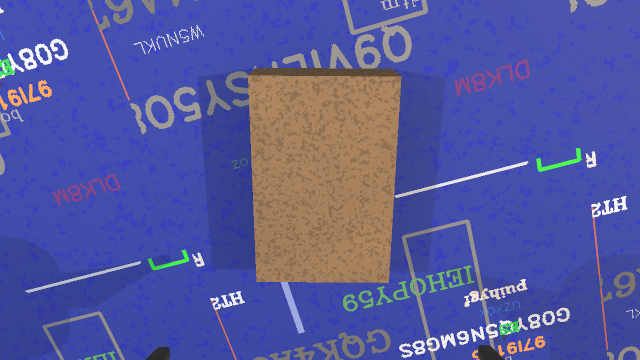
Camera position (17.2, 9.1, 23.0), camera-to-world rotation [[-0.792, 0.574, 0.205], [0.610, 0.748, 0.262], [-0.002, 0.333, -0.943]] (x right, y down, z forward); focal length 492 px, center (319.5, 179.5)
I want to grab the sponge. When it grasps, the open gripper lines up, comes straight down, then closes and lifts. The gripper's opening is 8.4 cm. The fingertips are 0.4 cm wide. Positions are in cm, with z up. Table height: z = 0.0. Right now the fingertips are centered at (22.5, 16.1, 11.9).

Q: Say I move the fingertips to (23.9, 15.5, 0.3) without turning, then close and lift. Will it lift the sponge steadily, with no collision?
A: No
